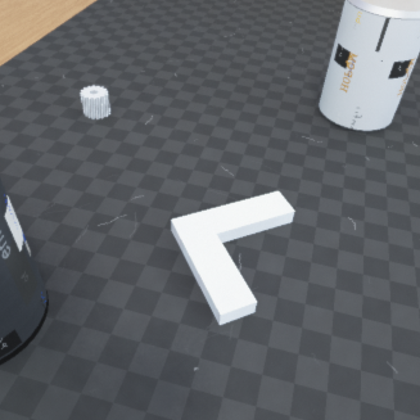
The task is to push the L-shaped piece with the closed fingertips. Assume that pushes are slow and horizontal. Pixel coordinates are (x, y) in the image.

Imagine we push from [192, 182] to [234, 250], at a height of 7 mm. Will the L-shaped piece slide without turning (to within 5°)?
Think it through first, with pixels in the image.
In the image, it goes mostly down.
The center of mass is at [227, 241].
The push's line passes through the center of mass.
Pushing down, through the center of mass, slides it with almost no turn.
Answer: Yes.
